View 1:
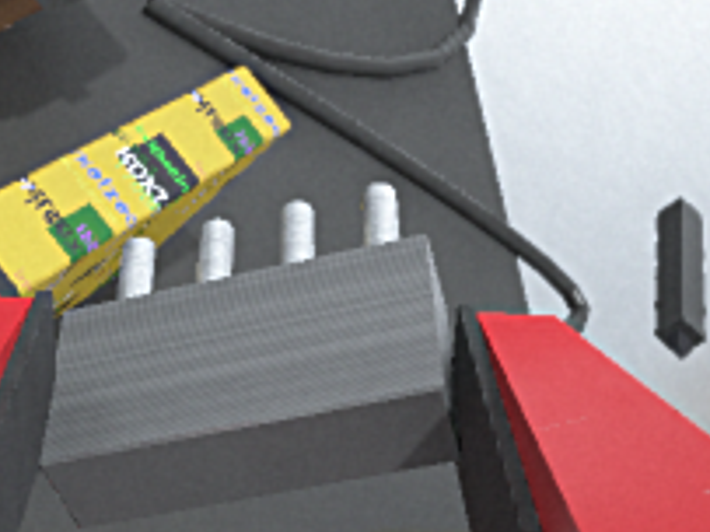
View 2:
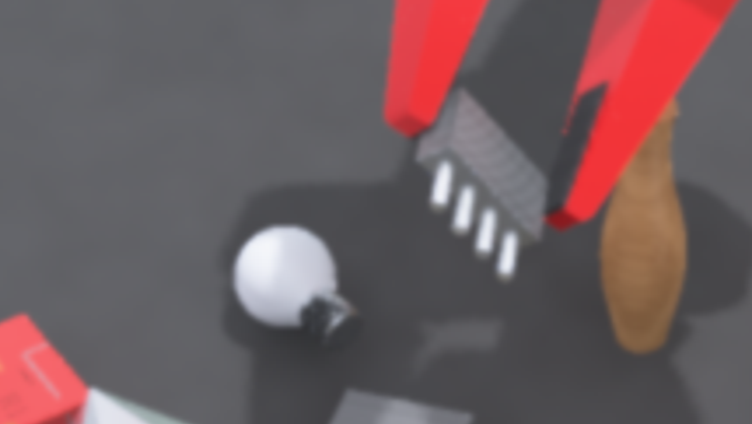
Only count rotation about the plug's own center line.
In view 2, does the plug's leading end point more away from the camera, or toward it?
toward
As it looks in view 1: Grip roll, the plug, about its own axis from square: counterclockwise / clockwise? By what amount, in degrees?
counterclockwise, 17.9°
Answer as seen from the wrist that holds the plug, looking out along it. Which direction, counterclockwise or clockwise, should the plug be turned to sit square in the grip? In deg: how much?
clockwise, 17.9°
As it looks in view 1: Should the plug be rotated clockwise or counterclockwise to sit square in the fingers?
clockwise
